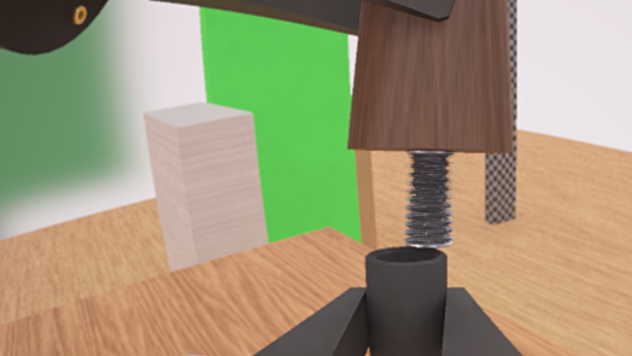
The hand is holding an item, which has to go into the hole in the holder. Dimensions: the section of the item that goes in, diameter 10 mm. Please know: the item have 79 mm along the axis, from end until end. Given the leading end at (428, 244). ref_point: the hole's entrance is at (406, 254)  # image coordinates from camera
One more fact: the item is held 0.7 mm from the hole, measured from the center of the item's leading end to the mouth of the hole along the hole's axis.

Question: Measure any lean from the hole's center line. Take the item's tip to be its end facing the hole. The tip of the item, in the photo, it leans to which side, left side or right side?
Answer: left
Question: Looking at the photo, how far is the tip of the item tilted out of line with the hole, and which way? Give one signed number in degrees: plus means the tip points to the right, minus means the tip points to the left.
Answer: -2°
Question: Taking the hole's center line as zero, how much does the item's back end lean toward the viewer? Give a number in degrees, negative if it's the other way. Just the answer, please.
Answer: -3
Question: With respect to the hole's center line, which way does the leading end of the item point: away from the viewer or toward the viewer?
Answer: Toward
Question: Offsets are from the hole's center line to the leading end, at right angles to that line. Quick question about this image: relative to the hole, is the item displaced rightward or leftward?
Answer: It's displaced rightward.
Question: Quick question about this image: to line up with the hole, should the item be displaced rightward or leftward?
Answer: It should be displaced leftward.
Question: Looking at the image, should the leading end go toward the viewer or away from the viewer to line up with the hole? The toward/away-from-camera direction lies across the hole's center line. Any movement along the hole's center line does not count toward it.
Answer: Toward
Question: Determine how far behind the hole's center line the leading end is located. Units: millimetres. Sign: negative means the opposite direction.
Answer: +4.8
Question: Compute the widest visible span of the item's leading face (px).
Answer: 49
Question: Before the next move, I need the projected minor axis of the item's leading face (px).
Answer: 7
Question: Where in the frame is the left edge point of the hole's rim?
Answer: (375, 254)
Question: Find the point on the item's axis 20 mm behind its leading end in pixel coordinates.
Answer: (430, 142)
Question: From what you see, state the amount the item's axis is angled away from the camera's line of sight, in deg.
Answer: 82
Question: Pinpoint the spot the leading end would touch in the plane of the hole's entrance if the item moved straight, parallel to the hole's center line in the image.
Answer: (428, 248)
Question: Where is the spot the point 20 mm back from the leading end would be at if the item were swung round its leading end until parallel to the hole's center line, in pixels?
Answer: (427, 142)
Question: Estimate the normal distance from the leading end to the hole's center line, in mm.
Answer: 6.4
